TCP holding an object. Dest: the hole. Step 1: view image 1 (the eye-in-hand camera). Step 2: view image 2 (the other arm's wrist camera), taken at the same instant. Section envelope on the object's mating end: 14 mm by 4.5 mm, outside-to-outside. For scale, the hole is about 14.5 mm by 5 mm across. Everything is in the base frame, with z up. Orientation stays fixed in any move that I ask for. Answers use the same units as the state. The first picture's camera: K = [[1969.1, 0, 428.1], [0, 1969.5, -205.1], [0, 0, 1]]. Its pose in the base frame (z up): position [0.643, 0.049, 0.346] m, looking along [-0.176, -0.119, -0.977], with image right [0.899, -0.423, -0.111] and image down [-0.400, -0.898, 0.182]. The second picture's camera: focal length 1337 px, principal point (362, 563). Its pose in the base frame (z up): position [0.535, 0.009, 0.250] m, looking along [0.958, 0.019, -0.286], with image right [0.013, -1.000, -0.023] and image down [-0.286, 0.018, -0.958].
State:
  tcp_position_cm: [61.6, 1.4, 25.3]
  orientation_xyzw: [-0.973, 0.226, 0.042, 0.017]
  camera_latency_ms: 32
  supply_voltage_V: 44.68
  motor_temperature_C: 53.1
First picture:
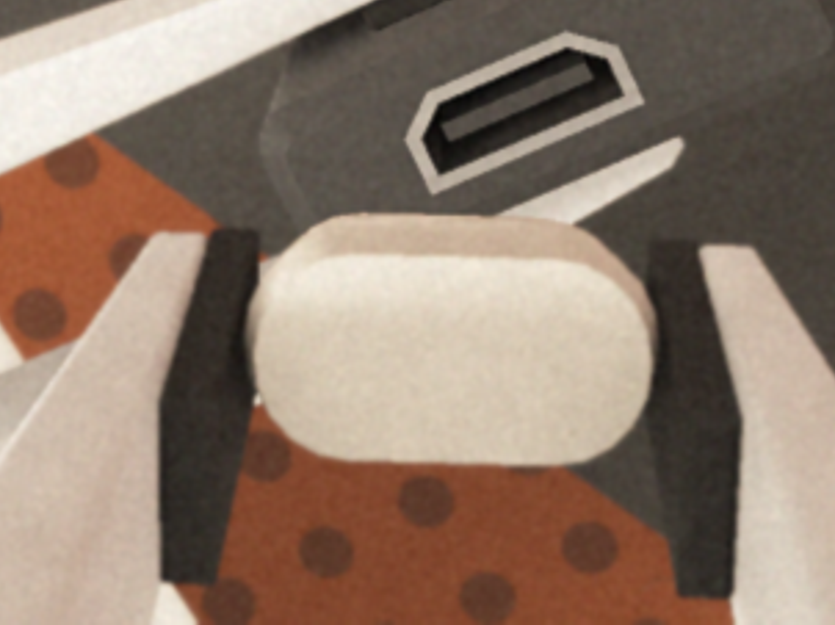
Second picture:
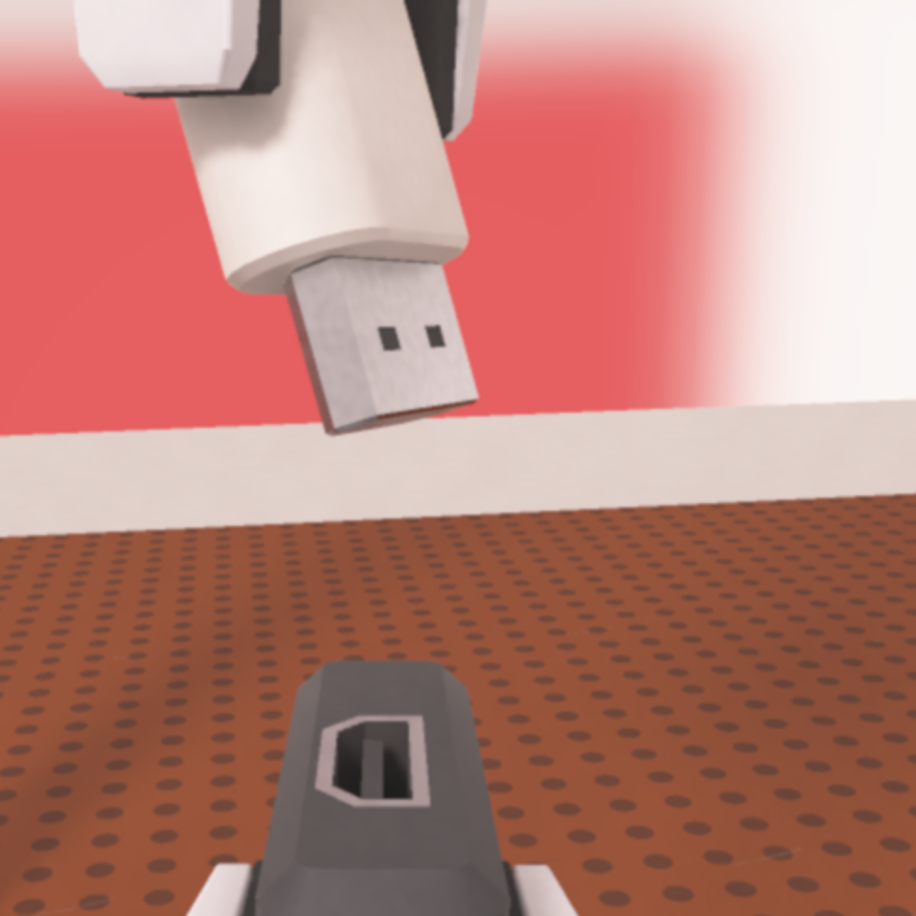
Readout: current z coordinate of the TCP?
25.3
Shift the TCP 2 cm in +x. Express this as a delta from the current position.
[2.0, 0.0, 0.0]
